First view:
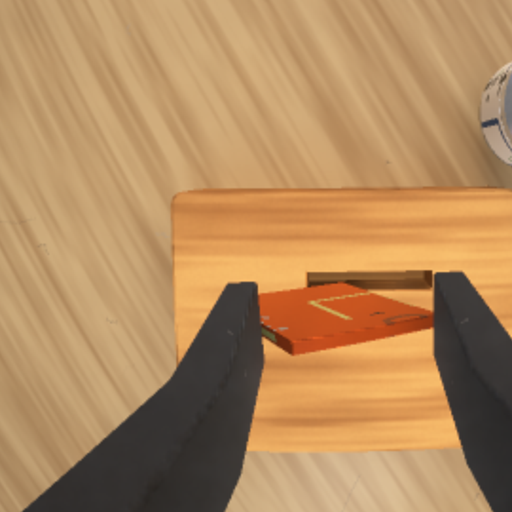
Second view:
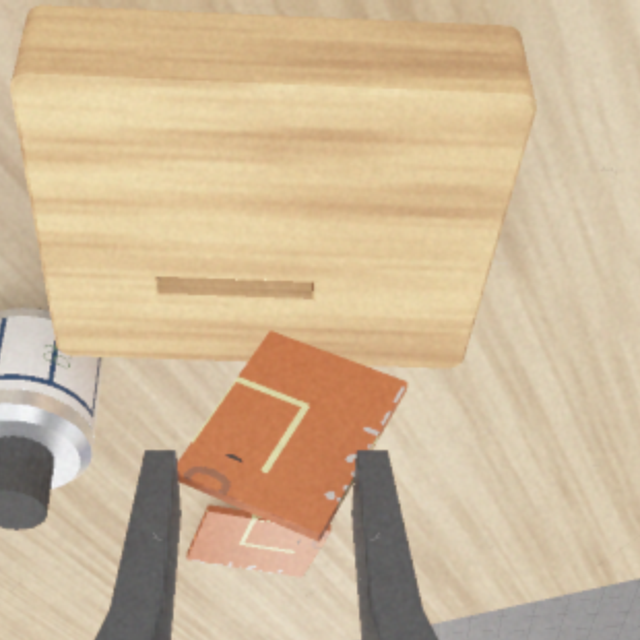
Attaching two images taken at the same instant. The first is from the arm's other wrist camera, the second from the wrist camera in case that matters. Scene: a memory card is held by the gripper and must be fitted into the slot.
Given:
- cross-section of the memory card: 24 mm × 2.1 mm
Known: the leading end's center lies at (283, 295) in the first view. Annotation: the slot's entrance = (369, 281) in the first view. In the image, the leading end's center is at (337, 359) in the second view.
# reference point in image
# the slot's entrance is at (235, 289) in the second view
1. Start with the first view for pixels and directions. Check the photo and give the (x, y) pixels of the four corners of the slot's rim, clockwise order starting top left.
(306, 272), (432, 270), (432, 289), (307, 291)
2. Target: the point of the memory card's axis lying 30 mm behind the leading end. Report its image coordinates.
(363, 331)
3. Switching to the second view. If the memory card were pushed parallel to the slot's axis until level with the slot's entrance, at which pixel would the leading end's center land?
(335, 292)
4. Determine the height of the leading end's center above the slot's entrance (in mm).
14.7 mm
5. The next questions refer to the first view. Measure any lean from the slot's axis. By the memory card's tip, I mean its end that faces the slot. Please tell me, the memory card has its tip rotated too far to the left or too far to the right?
Too far to the left.
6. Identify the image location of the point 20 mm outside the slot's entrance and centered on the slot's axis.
(376, 300)
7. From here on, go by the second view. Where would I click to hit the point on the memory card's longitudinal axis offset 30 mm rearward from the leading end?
(250, 496)
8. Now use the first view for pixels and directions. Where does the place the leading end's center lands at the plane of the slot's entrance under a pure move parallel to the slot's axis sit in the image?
(289, 282)
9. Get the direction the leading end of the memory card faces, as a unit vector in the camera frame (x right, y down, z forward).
[-0.44, 0.01, 0.90]
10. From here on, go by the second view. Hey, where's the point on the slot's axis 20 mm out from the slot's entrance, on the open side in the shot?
(232, 381)
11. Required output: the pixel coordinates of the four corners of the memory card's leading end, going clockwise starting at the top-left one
(270, 329), (408, 381), (407, 390), (270, 338)
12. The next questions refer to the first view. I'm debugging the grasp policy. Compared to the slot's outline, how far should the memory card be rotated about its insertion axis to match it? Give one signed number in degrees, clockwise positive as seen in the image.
2°
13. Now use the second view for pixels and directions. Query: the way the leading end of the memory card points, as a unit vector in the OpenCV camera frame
[0.46, -0.72, 0.52]
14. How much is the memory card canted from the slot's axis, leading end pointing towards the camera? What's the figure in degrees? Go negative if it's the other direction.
-2
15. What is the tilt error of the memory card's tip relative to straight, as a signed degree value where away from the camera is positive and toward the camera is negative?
+2°
